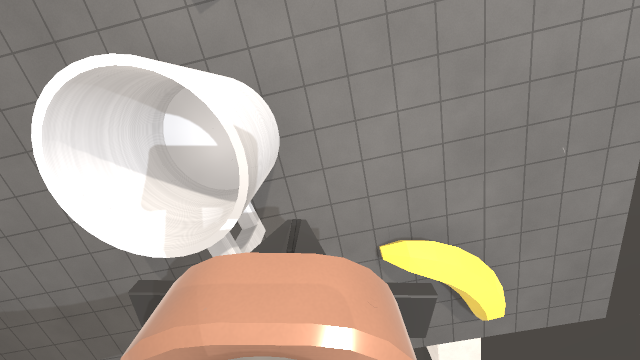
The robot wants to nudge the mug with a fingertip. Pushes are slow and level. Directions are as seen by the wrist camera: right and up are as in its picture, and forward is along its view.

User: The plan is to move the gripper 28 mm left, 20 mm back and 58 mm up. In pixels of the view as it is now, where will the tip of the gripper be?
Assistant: (229, 105)

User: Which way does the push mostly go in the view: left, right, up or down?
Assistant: up

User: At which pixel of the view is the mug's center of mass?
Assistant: (204, 156)

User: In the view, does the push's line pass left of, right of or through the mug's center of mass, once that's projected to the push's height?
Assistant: Right of it

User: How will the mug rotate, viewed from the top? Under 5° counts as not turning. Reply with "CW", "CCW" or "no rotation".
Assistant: CCW
